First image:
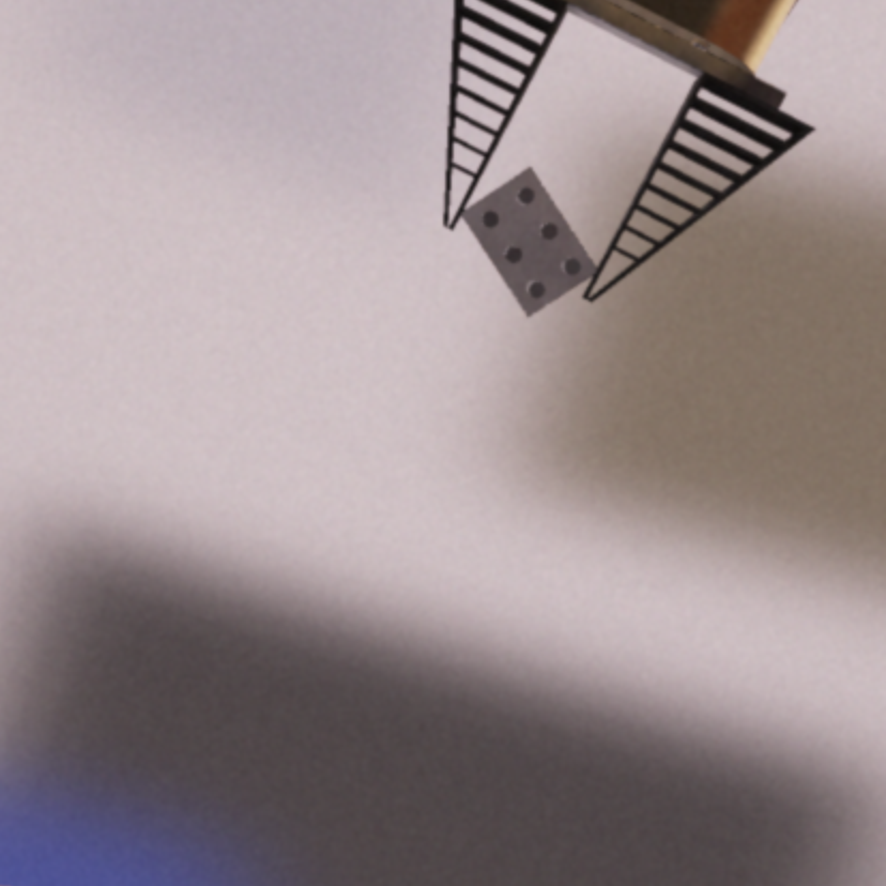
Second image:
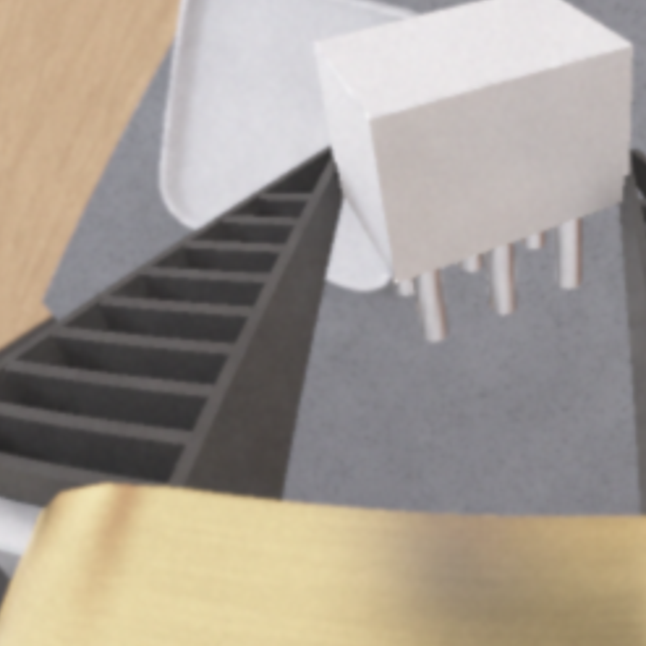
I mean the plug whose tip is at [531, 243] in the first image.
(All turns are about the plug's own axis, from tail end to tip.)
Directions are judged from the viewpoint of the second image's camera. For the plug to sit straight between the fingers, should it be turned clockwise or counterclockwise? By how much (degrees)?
Clockwise, 29°
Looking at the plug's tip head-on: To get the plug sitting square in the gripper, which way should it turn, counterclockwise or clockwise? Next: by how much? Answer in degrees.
Counterclockwise, 29°
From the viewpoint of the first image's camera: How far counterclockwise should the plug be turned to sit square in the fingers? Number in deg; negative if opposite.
29
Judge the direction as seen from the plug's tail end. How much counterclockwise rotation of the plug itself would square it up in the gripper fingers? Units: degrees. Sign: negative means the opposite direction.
-29
